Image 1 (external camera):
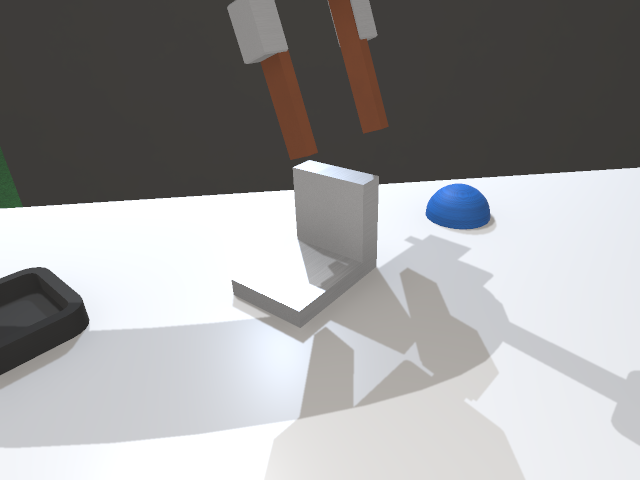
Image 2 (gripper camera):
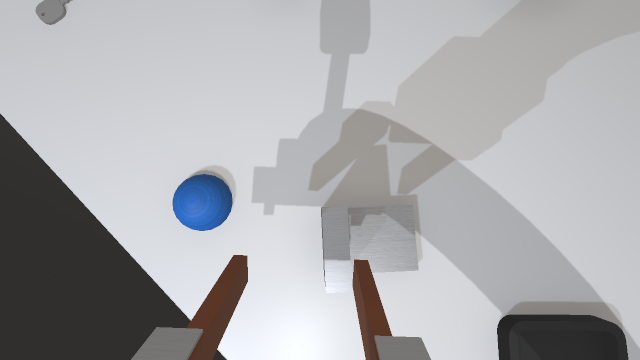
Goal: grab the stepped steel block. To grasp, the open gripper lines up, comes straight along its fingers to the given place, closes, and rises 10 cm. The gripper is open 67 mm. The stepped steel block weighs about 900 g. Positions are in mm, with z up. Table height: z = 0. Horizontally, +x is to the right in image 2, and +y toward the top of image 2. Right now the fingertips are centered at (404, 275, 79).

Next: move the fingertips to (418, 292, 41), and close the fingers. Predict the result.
It's held firmly, and lifts cleanly.

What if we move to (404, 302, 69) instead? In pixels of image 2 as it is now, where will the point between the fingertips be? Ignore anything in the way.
(301, 226)

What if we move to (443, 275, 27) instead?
(352, 257)

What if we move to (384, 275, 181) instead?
(204, 344)

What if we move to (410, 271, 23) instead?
(312, 262)

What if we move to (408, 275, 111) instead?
(304, 282)

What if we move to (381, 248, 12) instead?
(279, 286)

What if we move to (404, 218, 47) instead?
(302, 342)

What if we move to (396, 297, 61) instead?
(291, 232)
